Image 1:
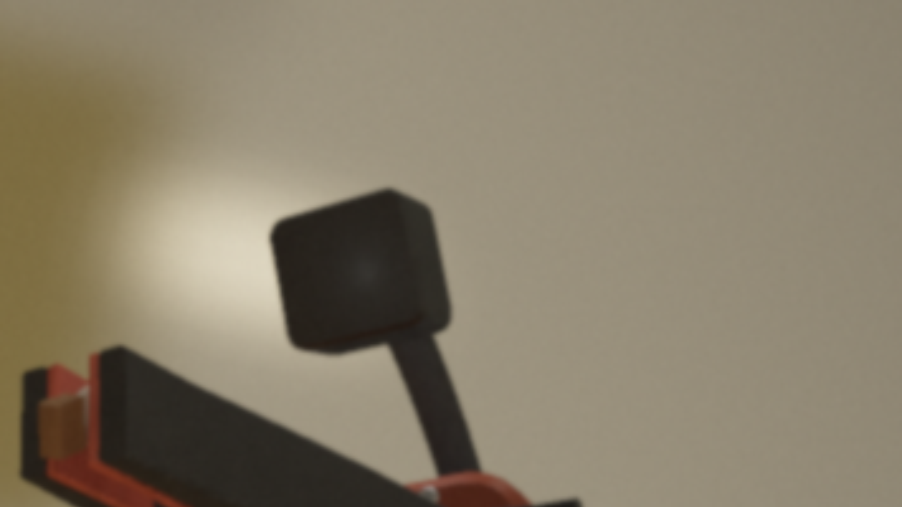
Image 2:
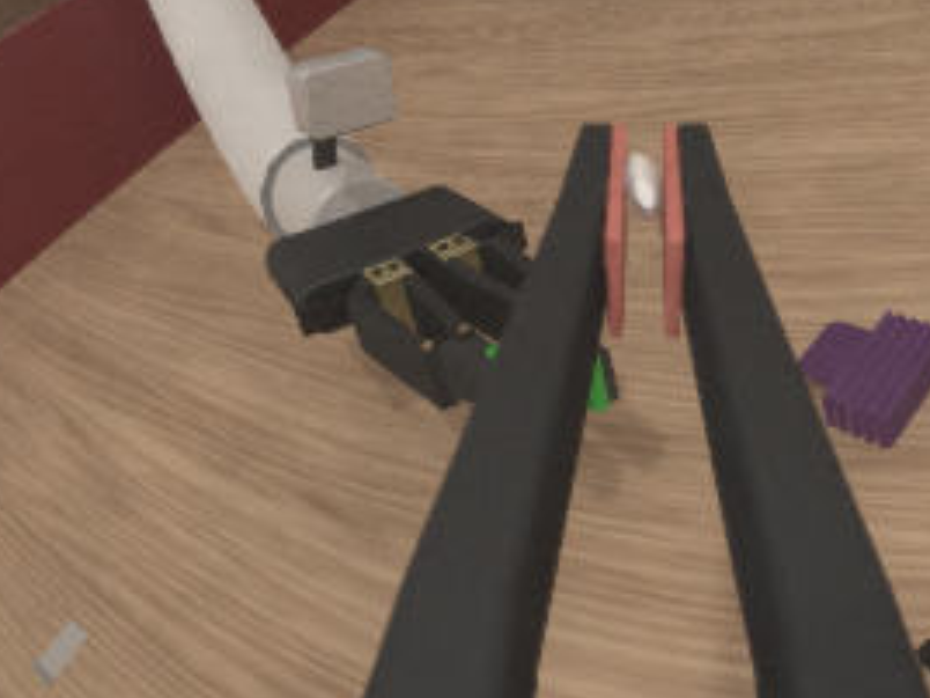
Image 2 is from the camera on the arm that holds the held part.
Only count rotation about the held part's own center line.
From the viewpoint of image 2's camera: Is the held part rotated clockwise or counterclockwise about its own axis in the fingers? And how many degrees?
18° counterclockwise
